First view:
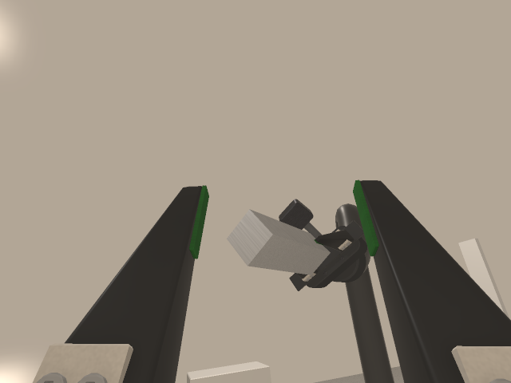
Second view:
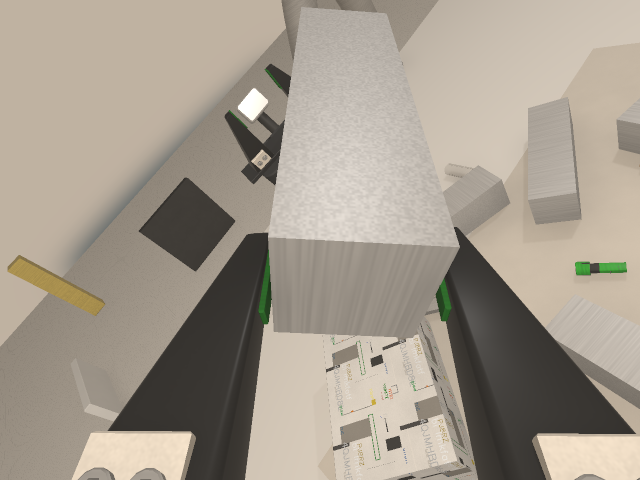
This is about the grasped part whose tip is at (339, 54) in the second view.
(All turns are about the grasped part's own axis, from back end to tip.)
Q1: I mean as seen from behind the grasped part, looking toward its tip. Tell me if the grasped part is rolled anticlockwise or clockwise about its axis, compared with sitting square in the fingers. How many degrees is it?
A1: clockwise, 8°
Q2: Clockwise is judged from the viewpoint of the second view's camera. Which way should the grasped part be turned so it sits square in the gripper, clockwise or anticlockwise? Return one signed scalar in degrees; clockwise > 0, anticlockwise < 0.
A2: -8
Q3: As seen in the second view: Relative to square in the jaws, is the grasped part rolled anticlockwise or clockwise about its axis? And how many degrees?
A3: clockwise, 8°
